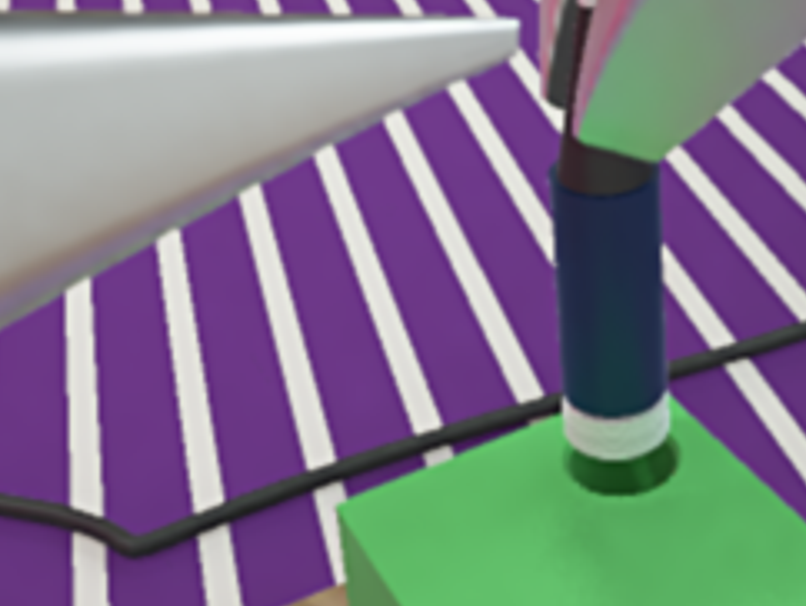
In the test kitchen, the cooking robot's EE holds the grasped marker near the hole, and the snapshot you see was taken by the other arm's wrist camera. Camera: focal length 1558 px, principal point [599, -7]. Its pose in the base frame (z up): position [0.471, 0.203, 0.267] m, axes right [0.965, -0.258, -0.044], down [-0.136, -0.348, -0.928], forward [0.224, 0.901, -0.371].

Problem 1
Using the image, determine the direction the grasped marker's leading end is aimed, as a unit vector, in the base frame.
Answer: [0.00, 0.00, -1.00]
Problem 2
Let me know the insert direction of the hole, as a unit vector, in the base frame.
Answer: [0.00, 0.00, -1.00]
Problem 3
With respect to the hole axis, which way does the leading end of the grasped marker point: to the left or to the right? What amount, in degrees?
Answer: 0 deg
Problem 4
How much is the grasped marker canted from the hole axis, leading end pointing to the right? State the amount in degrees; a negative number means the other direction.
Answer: 0
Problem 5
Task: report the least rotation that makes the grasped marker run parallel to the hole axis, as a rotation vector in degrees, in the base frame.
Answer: [0, 0, 0]
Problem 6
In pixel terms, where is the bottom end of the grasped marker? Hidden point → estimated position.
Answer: [616, 429]
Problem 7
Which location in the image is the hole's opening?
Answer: [621, 456]
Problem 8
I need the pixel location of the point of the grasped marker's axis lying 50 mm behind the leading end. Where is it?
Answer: [604, 176]
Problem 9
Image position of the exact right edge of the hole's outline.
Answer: [675, 454]
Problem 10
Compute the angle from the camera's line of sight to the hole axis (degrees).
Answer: 52 deg
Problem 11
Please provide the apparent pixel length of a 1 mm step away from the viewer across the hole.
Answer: 3.7
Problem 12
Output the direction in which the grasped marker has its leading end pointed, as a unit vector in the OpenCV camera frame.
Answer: [0.04, 0.93, 0.37]
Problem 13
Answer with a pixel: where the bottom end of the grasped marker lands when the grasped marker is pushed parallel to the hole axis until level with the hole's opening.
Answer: [618, 458]
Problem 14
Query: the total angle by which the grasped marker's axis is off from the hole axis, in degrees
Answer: 0 deg
